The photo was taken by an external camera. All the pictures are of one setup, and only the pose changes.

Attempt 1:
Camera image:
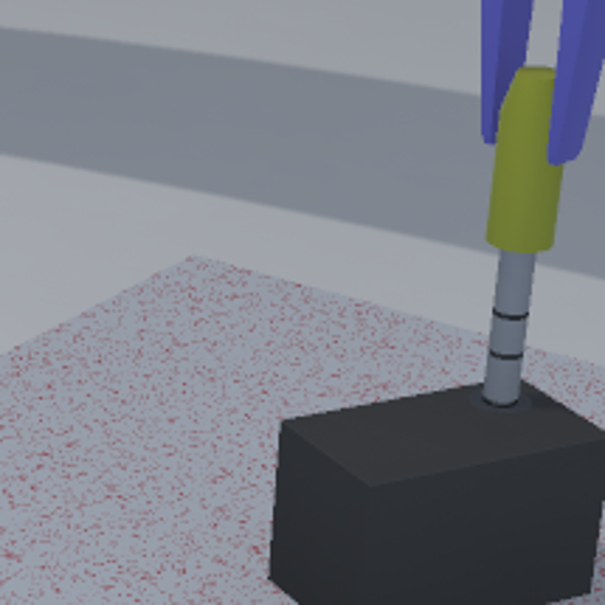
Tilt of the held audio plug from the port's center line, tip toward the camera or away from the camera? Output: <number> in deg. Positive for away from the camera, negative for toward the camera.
0.0

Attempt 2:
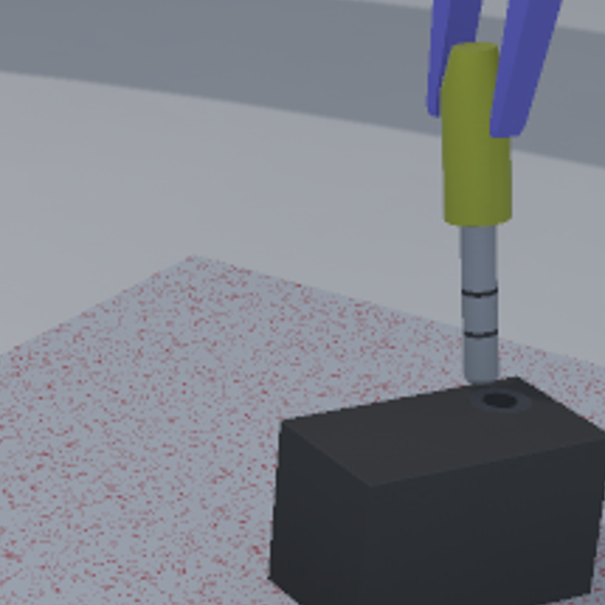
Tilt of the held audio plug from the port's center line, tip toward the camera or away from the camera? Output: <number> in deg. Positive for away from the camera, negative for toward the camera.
-3.7

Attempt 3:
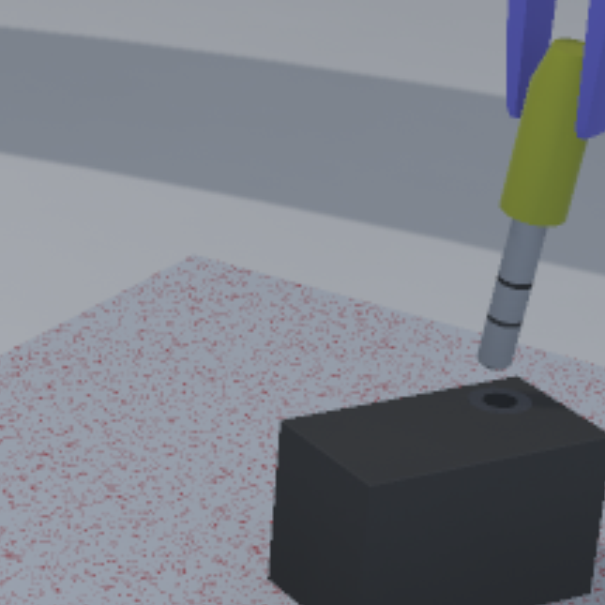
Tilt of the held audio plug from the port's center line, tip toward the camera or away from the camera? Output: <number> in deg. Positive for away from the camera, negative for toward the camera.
+3.8

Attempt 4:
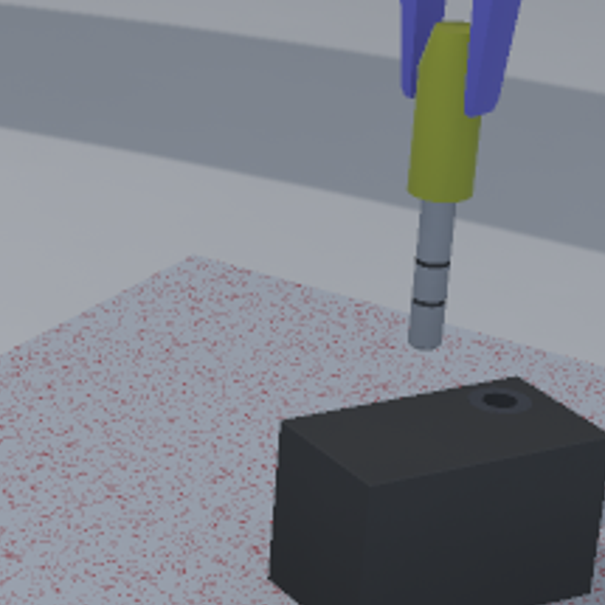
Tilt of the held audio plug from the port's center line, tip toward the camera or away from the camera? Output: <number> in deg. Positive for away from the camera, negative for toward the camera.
+0.9

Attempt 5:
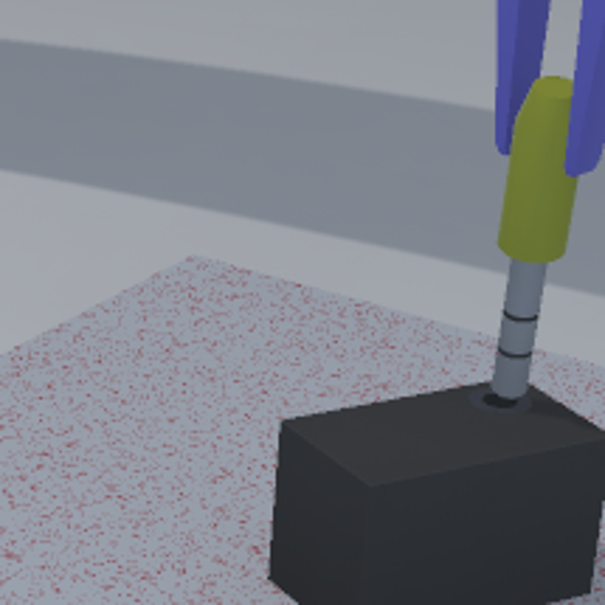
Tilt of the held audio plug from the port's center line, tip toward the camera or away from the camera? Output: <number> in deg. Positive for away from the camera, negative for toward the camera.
+9.7

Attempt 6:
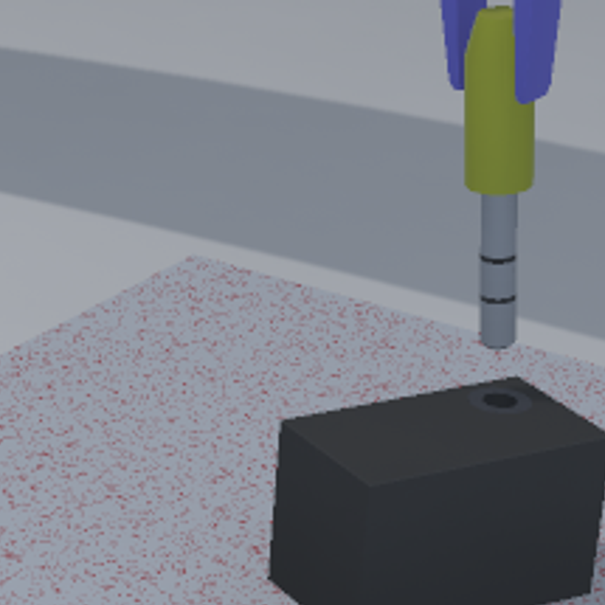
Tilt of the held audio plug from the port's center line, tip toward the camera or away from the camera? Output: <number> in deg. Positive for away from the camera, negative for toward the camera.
+1.0
